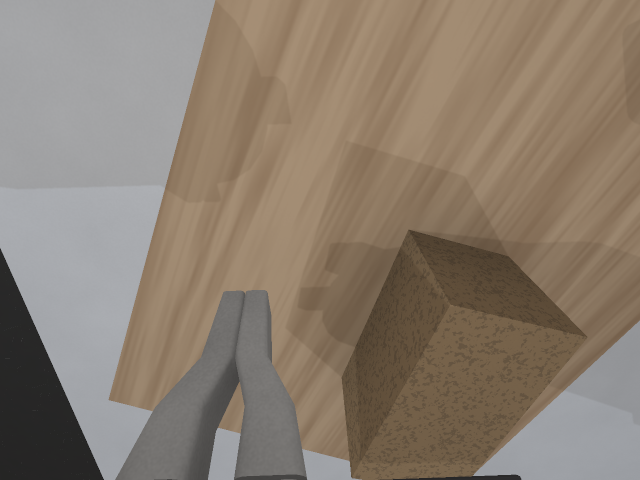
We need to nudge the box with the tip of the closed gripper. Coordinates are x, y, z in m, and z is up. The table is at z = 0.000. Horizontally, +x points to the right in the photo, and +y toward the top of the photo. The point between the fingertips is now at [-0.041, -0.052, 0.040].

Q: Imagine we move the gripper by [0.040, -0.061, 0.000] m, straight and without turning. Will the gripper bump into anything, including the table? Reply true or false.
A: true

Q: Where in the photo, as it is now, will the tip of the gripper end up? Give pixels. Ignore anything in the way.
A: [359, 422]

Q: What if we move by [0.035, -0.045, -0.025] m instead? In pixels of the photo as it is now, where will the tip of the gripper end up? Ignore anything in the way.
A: [344, 349]

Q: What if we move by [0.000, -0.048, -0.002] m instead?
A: [259, 400]
